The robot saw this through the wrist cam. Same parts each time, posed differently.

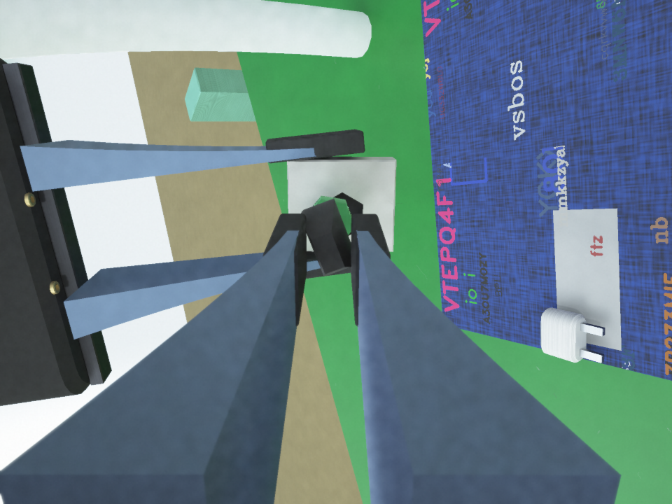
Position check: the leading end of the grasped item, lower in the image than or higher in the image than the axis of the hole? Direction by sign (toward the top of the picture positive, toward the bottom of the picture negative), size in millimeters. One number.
0.0

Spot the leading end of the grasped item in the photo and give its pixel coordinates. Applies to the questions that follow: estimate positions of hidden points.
[329, 217]

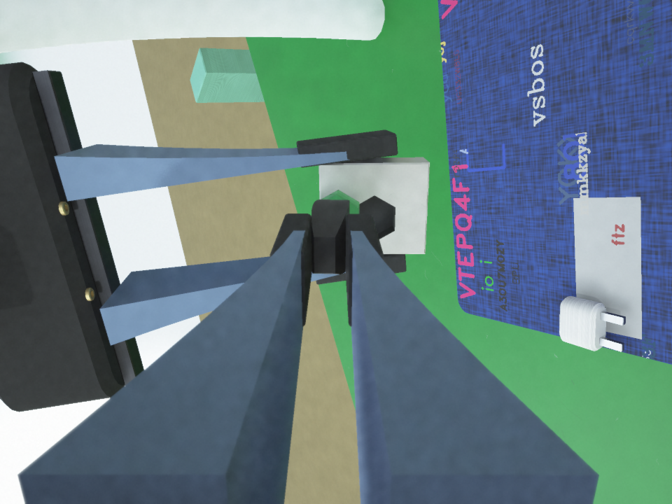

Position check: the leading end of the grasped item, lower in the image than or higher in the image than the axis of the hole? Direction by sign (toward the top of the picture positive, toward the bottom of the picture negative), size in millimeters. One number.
2.8

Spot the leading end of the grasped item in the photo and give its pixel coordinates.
[338, 213]
